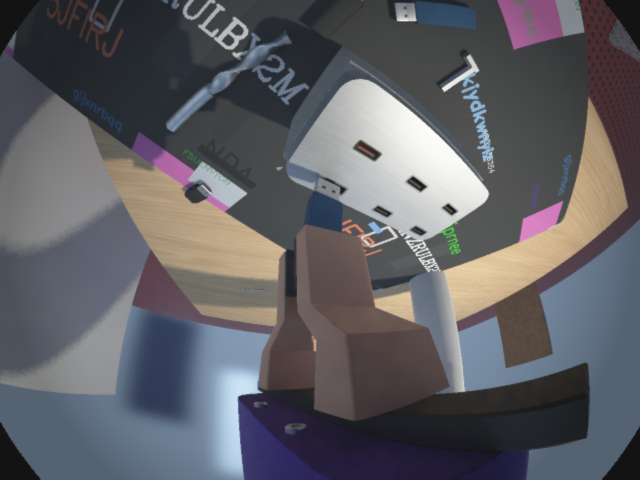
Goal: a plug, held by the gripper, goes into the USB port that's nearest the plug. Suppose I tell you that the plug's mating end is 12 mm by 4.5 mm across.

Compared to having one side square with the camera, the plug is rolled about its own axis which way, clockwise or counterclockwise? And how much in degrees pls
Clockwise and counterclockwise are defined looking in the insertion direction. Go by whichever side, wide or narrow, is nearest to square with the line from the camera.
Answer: 23.7 degrees clockwise
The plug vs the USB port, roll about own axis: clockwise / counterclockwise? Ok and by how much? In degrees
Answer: 4.6 degrees counterclockwise
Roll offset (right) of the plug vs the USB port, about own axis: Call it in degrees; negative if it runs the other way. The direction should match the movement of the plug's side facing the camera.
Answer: -4.6
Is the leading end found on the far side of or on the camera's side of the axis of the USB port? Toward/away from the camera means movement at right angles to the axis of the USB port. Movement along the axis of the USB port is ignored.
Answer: Camera's side
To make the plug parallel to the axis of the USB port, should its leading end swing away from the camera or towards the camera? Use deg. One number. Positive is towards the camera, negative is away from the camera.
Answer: 3.7
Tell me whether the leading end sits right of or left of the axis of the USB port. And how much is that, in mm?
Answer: 3 mm left
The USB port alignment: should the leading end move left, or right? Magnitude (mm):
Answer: 3 mm right
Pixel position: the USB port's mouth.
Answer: x=334, y=187
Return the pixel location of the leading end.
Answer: x=327, y=185
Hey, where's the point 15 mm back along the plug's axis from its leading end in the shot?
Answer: x=325, y=205
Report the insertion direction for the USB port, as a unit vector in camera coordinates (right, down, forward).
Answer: [0.01, -0.83, 0.56]
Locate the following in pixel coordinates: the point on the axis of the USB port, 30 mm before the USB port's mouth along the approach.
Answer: x=335, y=234
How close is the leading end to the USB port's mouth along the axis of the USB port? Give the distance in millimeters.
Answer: 2 mm
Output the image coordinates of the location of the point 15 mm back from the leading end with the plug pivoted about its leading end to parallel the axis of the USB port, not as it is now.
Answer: x=327, y=207
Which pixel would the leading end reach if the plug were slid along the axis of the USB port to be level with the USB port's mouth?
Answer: x=327, y=181
